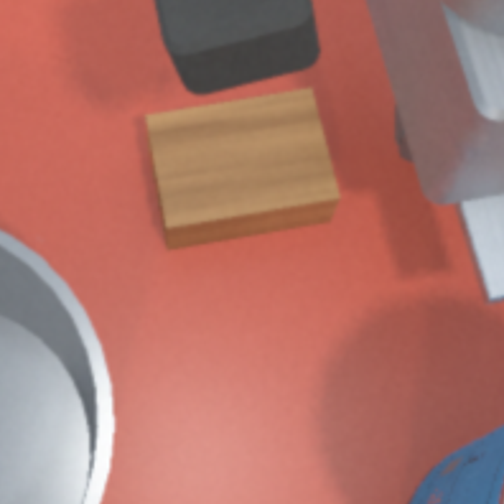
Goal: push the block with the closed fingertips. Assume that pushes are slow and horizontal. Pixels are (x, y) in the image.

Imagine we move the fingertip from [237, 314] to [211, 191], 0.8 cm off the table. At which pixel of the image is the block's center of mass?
[239, 169]

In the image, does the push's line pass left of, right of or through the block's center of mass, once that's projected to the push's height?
Left of it

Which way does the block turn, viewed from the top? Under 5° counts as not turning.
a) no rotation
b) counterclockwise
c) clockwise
c
